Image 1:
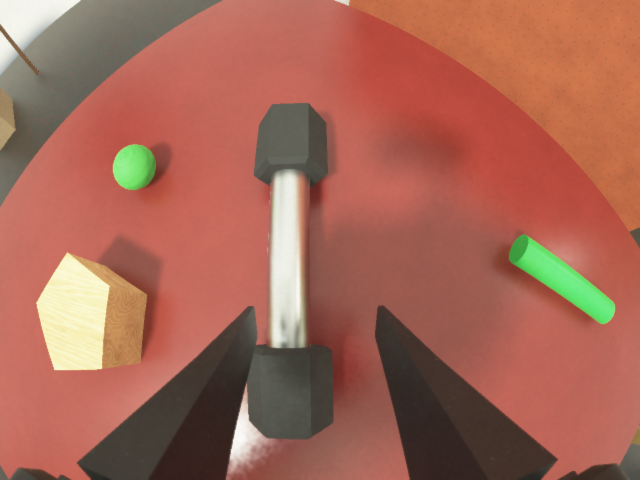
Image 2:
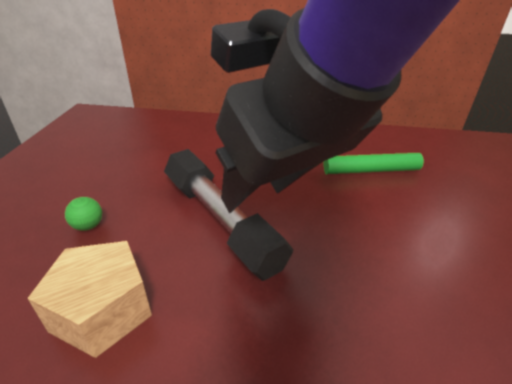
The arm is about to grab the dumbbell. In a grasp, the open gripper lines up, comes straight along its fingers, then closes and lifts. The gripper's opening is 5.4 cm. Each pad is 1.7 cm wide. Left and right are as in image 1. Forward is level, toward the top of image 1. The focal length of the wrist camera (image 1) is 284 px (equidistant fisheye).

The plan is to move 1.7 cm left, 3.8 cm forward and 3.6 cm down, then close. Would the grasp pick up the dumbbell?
Yes.

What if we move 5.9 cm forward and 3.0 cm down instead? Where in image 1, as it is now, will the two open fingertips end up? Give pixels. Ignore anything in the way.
(270, 219) and (360, 219)

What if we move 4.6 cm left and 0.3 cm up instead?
(164, 314) and (273, 321)

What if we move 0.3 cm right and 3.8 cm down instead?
(274, 321) and (367, 320)

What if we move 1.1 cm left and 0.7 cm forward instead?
(232, 303) and (351, 305)

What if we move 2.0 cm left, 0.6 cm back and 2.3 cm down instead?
(228, 330) and (329, 332)
